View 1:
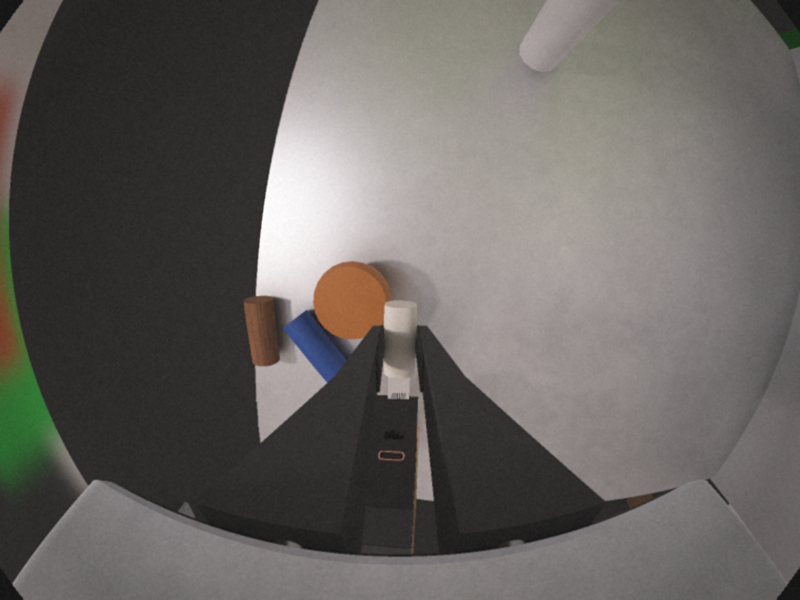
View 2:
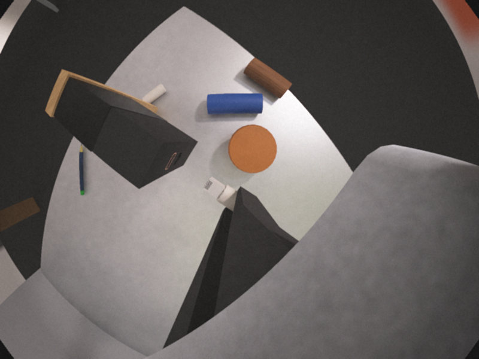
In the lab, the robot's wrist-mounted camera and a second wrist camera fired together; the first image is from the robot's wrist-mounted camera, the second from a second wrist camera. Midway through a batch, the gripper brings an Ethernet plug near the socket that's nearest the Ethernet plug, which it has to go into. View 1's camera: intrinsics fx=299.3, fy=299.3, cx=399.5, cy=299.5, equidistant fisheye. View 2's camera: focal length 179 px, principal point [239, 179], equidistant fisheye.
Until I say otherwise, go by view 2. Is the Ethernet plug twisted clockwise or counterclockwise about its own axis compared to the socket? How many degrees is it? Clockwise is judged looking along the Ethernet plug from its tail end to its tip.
4° counterclockwise

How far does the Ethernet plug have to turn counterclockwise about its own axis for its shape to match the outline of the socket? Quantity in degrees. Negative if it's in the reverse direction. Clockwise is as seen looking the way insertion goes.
-4

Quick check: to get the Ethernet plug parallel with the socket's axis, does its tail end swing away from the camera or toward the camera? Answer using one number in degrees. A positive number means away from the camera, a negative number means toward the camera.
-1

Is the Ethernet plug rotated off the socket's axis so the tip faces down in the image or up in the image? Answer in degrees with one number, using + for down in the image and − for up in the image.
-1

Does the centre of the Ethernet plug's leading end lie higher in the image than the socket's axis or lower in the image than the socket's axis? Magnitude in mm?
3.2 mm lower

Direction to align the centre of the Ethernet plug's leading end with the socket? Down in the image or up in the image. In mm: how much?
3.2 mm up

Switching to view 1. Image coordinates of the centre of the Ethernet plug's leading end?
[398, 395]

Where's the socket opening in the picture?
[394, 435]

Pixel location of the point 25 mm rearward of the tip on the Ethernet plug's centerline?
[399, 356]

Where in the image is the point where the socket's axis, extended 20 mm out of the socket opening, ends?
[393, 410]

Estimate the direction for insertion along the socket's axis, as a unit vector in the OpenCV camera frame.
[0.00, 0.96, 0.27]

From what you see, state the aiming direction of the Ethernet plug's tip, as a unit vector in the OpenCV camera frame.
[-0.03, 0.96, 0.26]

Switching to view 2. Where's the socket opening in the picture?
[177, 158]

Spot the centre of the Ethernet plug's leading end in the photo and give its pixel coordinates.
[206, 182]

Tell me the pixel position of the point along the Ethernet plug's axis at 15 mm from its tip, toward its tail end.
[221, 192]

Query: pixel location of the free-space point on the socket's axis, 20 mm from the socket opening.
[197, 171]

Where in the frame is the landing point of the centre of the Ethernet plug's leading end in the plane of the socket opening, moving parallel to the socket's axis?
[175, 161]

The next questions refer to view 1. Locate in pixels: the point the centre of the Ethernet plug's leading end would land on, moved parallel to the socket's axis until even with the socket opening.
[398, 437]
